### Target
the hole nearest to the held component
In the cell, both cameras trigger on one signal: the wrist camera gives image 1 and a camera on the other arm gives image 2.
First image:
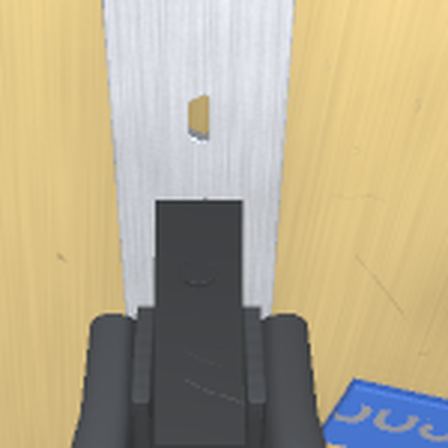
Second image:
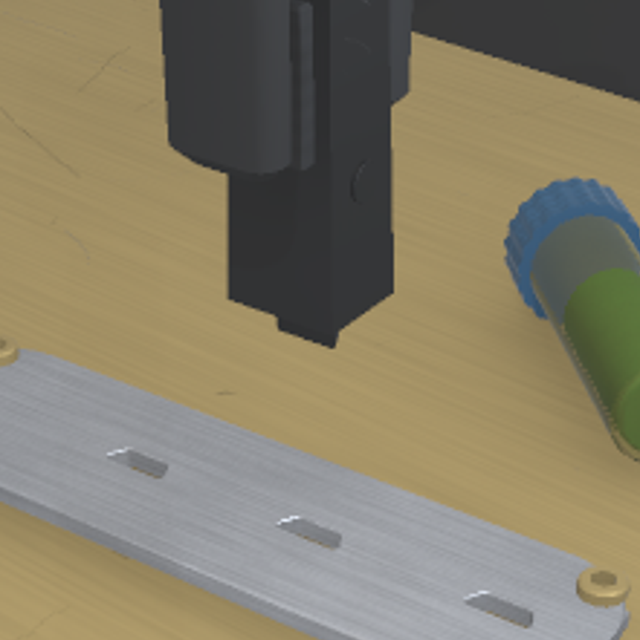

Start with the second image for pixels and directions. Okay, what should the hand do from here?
It's lined up and straight, so guide it straight in.
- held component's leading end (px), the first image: (198, 219)
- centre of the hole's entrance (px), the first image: (198, 119)
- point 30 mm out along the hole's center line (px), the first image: (198, 223)
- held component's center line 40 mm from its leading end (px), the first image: (199, 412)
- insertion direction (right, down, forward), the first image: [0.01, -0.71, 0.71]
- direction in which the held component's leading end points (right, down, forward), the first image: [0.01, -0.71, 0.71]
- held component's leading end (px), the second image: (311, 335)
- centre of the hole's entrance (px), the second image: (312, 531)
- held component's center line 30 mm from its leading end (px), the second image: (309, 91)
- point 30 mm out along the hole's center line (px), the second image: (311, 328)
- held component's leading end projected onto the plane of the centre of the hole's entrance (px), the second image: (312, 531)
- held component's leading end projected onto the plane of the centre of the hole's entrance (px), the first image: (198, 119)
